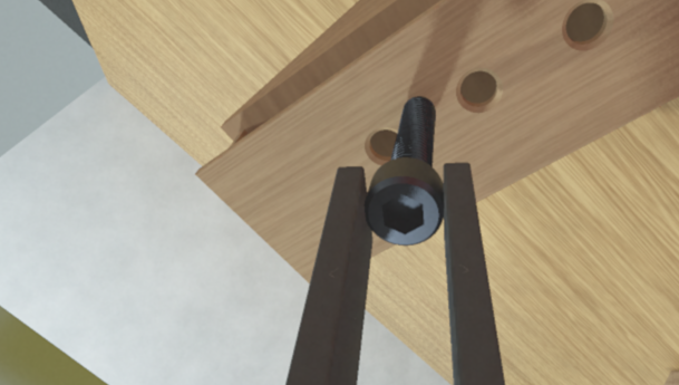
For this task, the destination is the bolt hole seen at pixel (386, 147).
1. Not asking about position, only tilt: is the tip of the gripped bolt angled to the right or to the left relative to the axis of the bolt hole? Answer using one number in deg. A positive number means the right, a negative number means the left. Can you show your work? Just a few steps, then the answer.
Tip at [419, 111]
50 mm back along its center line: [407, 190]
If it were straight, that would be at [416, 206]
The difference has a component of 10.7 px to the left
At about 4.76 px/mm, that's 10.7 / 4.76 = 2.2 mm
Its rear end leans asin(2.2 / 50) = 3° that way, so its tip points to the right
=> 3
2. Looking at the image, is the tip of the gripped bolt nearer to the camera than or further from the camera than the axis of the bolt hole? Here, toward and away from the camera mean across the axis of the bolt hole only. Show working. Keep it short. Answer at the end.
Tip at [419, 111], bolt hole at [386, 147]
Gap along the axis ≈ 4.7 mm
Pushed straight in, it lands at [419, 105]
Its miss has a component of 45.1 px nearer to the camera
Scale that way ≈ 3.0 px/mm
Offset = 45.1 / 3.0 = 15.0 mm
=> nearer
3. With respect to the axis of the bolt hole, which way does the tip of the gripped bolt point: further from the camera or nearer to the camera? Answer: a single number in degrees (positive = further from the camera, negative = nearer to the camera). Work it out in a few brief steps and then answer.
If it were straight, the gripped bolt would be seen about 23° from end-on
It's seen about 19° from end-on
Its rear end leans 23 - 19 = 4° nearer to the camera, so its tip points further from the camera
=> 4
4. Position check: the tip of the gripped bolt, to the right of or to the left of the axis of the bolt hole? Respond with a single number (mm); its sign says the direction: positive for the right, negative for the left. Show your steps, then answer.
Tip at [419, 111], bolt hole at [386, 147]
Gap along the axis ≈ 4.7 mm
Pushed straight in, it lands at [419, 105]
Its miss has a component of 29.2 px to the right
Scale that way ≈ 3.24 px/mm
Offset = 29.2 / 3.24 = 9.0 mm
=> 9.0
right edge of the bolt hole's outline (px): [403, 149]
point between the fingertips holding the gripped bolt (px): [406, 205]
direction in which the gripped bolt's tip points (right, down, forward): [0.05, -0.52, 0.85]
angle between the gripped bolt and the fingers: 7°
